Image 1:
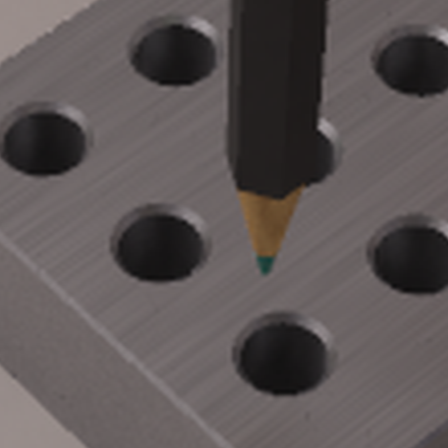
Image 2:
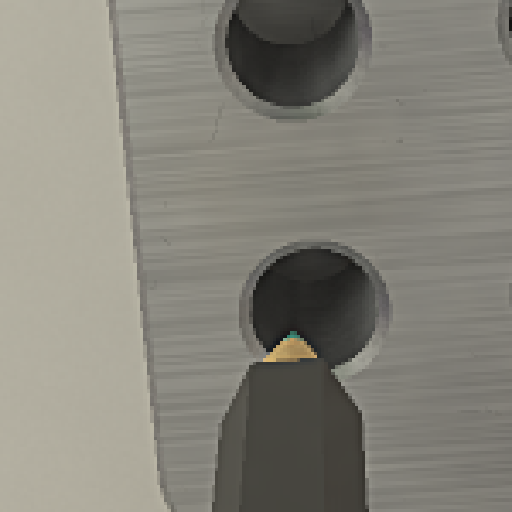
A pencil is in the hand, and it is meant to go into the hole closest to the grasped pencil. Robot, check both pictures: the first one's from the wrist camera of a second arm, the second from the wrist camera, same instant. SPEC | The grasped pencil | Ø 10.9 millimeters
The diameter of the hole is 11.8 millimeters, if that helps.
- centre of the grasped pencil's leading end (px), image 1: [265, 272]
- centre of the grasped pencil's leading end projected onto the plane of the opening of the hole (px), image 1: [259, 348]
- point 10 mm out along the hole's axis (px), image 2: [316, 347]
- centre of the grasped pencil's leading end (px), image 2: [293, 338]
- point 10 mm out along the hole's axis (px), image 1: [288, 306]
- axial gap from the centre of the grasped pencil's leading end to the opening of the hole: 15.9 mm
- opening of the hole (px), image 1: [284, 353]
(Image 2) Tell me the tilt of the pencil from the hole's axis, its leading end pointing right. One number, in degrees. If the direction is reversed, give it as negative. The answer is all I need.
1
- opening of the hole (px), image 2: [314, 313]
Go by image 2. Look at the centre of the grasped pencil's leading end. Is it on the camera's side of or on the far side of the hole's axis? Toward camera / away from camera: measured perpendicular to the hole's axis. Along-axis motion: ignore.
camera's side
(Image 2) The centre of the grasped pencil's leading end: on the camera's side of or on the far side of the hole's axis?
camera's side
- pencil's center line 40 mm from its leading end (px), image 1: [276, 40]
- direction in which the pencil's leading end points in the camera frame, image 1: [0.03, 0.43, 0.90]
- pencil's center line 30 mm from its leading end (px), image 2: [290, 464]
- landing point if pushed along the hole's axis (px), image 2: [291, 285]
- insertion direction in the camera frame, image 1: [0.02, 0.44, 0.90]
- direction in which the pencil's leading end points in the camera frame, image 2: [0.04, -0.36, 0.93]
